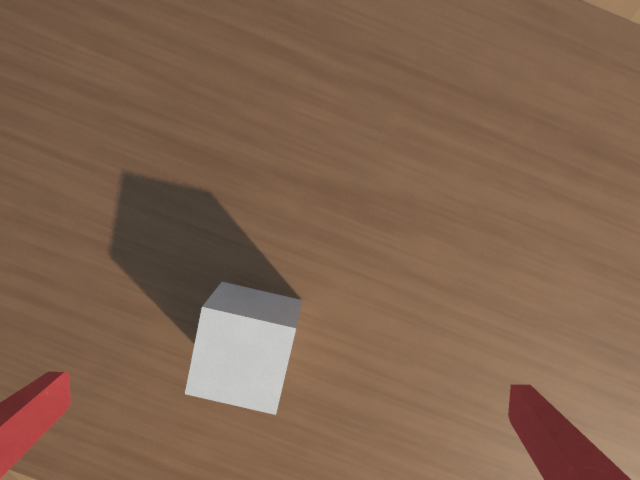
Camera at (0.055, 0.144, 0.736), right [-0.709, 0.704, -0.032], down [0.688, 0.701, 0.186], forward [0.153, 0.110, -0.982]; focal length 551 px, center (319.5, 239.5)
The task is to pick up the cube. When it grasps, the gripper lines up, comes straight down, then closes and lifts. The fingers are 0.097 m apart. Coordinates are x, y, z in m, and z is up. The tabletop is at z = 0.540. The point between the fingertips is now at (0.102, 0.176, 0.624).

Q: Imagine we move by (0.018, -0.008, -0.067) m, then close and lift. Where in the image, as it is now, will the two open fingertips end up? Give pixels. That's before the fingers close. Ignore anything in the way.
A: (110, 318) and (391, 325)

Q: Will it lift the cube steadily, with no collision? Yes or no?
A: Yes
